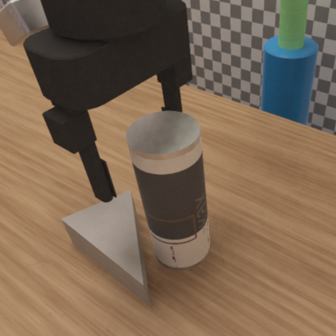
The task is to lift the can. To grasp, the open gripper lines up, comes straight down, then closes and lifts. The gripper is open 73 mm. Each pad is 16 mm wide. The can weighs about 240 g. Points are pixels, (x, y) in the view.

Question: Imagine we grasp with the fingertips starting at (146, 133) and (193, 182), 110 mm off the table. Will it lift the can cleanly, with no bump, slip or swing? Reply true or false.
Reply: true
